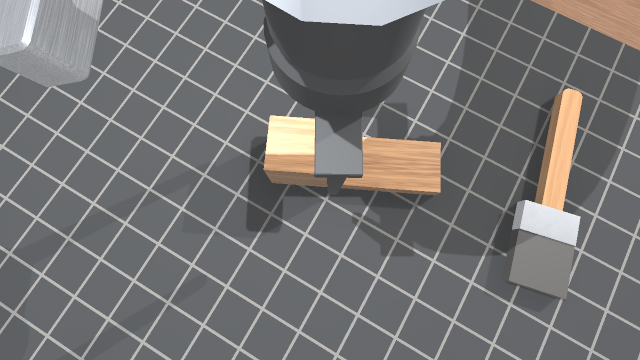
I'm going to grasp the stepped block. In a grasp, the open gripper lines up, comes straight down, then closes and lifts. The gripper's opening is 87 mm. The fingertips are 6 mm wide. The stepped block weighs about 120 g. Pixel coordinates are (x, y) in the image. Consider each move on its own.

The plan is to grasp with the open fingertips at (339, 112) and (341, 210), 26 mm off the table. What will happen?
It's held firmly, and lifts cleanly.

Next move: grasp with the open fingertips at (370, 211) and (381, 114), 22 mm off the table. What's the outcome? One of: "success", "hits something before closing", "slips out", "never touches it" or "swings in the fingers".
never touches it

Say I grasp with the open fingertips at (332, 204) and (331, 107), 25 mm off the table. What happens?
It's held firmly, and lifts cleanly.

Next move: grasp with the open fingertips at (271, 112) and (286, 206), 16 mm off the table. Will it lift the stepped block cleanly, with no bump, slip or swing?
Yes

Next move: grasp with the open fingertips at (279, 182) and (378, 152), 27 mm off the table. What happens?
It slips out as the fingers close.

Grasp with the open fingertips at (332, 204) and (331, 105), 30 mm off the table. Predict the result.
It's held firmly, and lifts cleanly.
